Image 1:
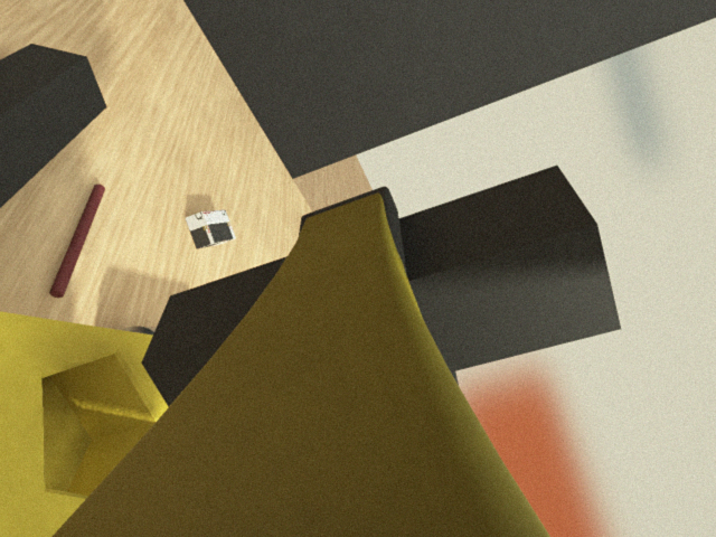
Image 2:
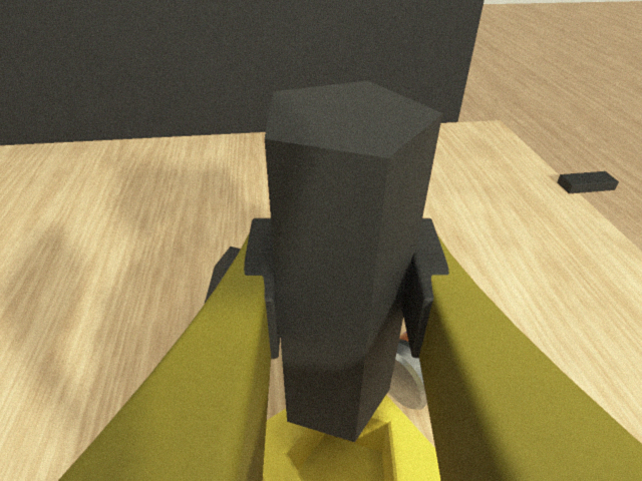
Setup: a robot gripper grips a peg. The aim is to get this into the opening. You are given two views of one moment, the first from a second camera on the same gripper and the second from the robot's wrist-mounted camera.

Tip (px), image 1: (193, 364)
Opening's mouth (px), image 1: (104, 425)
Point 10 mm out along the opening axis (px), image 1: (136, 416)
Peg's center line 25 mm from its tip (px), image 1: (283, 338)
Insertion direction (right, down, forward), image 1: [-0.93, 0.30, 0.23]
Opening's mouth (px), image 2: (344, 452)
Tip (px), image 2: (333, 390)
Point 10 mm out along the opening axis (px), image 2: (345, 438)
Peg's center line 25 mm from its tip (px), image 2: (336, 341)
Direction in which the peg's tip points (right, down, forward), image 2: [-0.01, 0.77, 0.64]
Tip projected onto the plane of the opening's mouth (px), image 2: (331, 432)
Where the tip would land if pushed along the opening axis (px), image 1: (104, 391)
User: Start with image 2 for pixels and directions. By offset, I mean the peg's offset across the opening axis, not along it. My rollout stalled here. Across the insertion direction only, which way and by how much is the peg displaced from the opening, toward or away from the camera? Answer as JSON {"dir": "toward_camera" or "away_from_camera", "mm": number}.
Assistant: {"dir": "away_from_camera", "mm": 7.0}
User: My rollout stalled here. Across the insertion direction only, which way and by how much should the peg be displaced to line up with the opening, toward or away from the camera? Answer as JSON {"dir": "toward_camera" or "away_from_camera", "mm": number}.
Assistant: {"dir": "toward_camera", "mm": 7.0}
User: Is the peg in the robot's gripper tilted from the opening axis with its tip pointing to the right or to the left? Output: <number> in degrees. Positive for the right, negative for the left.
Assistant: 0
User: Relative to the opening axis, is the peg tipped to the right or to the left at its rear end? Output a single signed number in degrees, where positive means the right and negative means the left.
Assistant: 0
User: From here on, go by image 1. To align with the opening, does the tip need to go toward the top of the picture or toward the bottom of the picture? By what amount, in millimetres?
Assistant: Down, 8.3 mm
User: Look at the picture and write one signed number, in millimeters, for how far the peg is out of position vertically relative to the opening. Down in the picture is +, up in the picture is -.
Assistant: -8.3 mm
